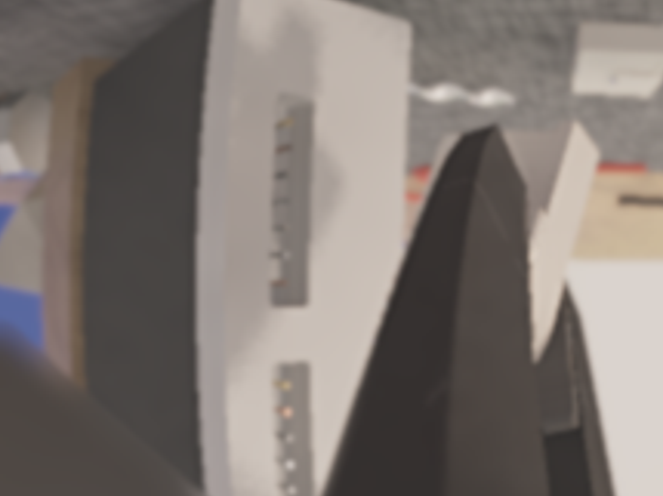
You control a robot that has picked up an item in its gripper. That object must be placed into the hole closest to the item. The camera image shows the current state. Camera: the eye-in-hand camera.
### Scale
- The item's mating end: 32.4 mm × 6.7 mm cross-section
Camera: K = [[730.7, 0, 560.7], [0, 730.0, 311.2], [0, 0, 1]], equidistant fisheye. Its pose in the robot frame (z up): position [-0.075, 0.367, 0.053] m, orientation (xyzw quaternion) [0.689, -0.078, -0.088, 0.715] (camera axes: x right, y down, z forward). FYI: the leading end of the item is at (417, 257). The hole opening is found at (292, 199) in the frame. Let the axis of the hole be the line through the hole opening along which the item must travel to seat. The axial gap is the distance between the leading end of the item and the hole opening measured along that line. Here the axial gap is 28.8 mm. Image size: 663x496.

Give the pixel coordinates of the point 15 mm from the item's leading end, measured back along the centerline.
(519, 265)
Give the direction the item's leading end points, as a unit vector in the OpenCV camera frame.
[-0.87, -0.10, 0.47]
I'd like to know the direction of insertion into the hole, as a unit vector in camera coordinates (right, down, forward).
[-0.80, -0.03, 0.60]
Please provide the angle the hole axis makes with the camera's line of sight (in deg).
32°
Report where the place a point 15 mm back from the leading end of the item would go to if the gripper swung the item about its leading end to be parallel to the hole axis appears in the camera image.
(508, 254)
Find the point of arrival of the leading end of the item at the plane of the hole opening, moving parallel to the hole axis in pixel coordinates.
(294, 261)
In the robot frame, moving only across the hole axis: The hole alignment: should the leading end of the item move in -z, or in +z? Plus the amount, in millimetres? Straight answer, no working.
-z, 9.5 mm
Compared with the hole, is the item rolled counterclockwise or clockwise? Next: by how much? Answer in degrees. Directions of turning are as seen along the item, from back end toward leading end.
Clockwise, 23°
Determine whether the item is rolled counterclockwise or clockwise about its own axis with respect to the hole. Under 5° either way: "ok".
Clockwise
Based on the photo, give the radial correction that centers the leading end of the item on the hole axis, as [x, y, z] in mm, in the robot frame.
[-0.2, 0.6, -9.5]
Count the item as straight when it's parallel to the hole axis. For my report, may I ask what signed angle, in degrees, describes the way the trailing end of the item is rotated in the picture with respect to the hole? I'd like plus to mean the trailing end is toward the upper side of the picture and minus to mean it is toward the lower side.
-5°
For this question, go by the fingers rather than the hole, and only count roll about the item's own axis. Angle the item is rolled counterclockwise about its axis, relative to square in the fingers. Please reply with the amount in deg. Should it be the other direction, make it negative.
20
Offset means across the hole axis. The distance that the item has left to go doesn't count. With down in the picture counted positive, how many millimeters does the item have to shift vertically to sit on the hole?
-9.5 mm
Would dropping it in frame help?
No
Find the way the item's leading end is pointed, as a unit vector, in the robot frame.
[-0.96, -0.26, -0.08]
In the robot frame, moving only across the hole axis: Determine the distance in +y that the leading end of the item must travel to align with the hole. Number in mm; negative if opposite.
0.6
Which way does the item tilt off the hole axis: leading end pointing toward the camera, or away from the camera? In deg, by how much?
Toward, 8°
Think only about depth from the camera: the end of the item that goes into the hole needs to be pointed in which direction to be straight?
Away from the camera
